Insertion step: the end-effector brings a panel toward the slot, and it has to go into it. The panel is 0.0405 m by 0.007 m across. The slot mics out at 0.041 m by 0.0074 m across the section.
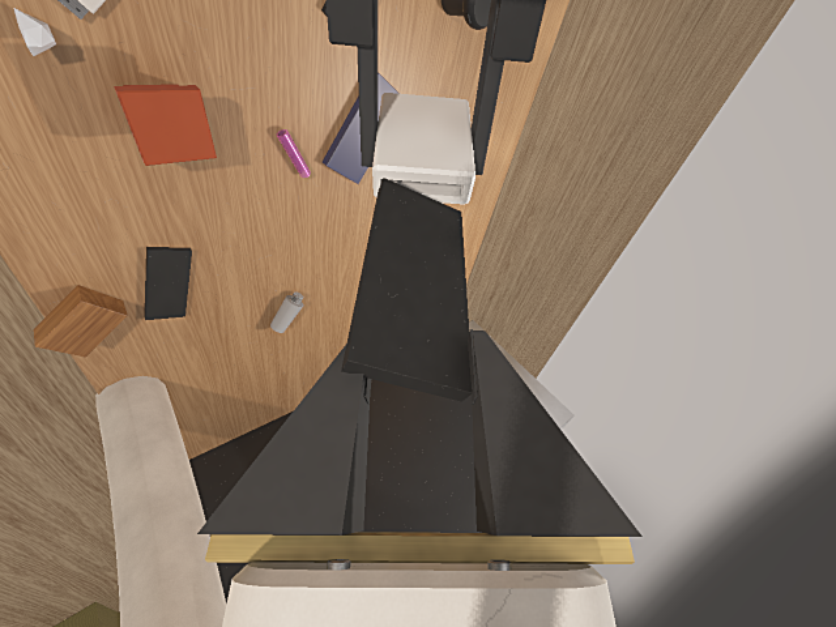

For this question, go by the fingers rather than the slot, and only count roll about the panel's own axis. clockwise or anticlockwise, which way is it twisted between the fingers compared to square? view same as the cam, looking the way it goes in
clockwise
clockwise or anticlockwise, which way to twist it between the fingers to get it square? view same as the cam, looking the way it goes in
anticlockwise
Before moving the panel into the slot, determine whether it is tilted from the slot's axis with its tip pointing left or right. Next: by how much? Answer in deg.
right, 1°
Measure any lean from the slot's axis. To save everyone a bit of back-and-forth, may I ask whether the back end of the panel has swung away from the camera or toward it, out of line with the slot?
Toward
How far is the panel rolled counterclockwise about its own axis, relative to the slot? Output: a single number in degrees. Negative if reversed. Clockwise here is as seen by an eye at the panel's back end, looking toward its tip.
-20
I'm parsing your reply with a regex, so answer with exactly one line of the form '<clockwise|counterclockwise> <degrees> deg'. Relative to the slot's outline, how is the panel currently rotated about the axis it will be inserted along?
clockwise 20 deg
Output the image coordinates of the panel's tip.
(420, 200)
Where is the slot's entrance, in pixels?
(421, 188)
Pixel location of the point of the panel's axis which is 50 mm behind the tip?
(416, 274)
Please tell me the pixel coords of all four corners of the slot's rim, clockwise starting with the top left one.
(379, 178), (464, 185), (461, 196), (380, 191)
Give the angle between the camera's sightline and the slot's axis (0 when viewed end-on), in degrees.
41°
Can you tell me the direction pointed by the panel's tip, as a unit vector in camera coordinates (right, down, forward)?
[0.03, -0.77, 0.64]
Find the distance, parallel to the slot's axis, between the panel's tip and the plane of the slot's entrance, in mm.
10.2 mm
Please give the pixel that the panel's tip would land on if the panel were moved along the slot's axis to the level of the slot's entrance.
(421, 186)
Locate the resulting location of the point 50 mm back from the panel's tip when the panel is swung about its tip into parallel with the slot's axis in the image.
(419, 288)
